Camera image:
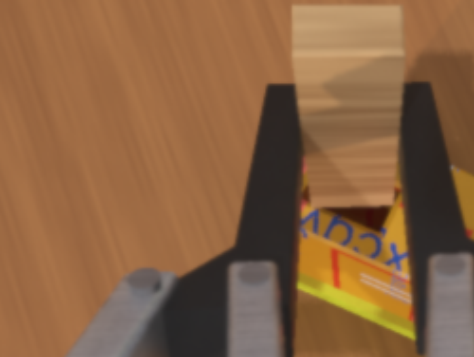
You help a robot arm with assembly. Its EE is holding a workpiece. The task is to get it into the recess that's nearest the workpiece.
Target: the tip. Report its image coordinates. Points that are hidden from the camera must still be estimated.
(352, 186)
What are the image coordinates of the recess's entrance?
(350, 191)
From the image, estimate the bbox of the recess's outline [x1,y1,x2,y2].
[299, 152, 401, 231]
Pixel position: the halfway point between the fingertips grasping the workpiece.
(350, 108)
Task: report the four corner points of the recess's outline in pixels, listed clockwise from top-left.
(322, 152), (401, 187), (379, 231), (299, 195)
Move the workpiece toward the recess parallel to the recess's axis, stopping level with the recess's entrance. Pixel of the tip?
(352, 189)
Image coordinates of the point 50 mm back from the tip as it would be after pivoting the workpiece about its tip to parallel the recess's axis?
(350, 87)
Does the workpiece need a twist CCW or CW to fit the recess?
It needs a 27.0° twist CW.
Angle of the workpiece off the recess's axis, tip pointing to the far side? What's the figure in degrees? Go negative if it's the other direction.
-1.2
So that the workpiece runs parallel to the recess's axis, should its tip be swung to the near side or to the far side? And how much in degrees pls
far side, 1.2 degrees
